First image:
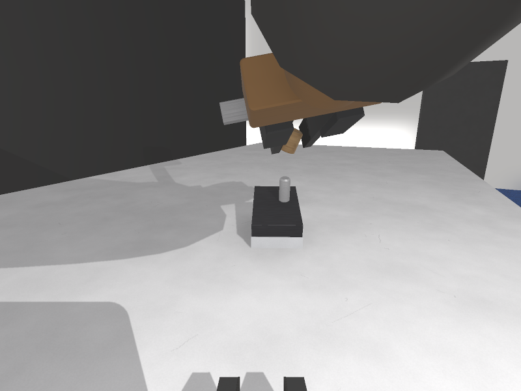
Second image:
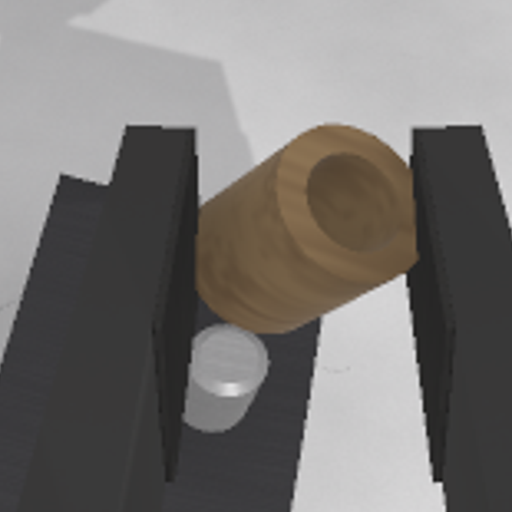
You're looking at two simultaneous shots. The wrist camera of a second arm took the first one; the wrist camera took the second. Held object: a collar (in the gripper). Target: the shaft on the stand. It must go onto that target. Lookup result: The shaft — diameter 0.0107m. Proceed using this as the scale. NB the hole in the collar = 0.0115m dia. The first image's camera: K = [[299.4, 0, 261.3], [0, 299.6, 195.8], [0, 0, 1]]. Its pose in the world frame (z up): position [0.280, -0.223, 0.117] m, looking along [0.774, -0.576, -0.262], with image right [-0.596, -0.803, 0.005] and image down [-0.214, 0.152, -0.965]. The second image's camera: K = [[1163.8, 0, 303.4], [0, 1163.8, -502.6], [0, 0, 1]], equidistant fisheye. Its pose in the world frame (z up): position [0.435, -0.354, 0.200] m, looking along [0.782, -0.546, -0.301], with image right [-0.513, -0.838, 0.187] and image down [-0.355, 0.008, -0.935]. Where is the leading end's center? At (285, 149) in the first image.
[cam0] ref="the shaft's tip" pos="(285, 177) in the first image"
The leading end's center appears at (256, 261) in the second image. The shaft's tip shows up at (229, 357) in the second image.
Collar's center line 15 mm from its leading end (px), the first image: (291, 134)
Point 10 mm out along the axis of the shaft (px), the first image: (285, 168)
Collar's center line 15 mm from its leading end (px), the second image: (327, 219)
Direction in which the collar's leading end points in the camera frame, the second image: [-0.52, 0.74, 0.44]
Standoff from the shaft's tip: 28 mm
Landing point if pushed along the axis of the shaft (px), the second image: (229, 331)
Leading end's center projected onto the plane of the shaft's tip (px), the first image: (284, 176)
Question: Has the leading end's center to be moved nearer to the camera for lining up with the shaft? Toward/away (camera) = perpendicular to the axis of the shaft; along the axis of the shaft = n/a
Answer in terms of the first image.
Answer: Yes
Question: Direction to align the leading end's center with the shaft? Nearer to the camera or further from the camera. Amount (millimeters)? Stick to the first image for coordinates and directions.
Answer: 4 mm nearer
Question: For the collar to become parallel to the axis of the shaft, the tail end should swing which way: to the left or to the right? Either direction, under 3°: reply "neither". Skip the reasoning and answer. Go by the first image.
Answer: Left
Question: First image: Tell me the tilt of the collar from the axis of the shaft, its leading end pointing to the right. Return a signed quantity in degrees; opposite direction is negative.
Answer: -21
